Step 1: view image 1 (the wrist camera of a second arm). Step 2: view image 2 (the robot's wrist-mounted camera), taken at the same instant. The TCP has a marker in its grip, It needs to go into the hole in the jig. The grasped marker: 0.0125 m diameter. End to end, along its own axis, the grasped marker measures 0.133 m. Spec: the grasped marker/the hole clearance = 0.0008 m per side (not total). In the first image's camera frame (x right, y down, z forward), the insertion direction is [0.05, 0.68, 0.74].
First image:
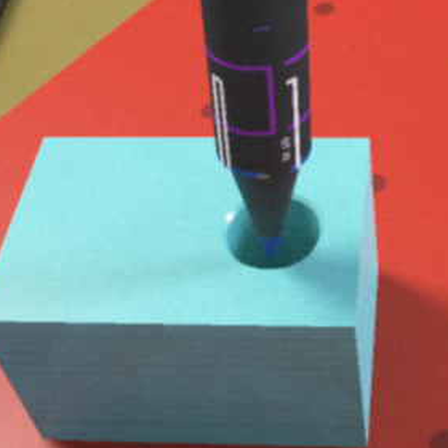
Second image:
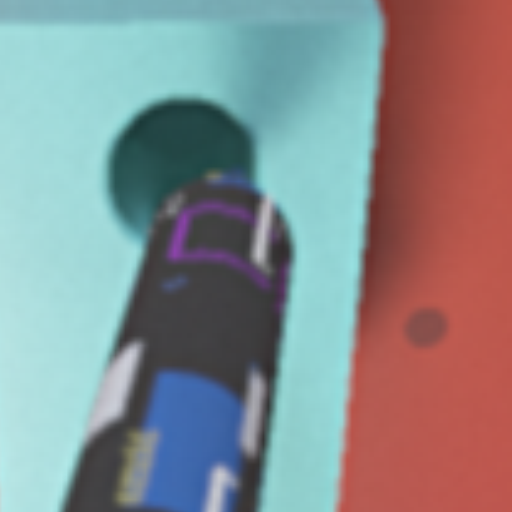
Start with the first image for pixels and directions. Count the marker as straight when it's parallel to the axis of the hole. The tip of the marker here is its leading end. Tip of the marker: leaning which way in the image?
Left
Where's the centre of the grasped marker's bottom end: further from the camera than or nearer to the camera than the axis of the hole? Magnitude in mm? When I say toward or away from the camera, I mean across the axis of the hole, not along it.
nearer, 4.9 mm
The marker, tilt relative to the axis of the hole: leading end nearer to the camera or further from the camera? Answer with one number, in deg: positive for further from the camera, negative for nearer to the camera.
-6
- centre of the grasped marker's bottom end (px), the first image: (271, 255)
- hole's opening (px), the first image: (272, 229)
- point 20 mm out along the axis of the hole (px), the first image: (254, 131)
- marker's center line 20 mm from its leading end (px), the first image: (263, 144)
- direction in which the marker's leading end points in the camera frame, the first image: [-0.01, 0.76, 0.65]
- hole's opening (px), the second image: (183, 178)
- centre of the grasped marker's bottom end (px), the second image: (237, 175)
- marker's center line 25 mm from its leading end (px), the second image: (214, 281)
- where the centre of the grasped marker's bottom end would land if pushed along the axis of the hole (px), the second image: (237, 173)
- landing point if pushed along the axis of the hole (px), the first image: (271, 256)
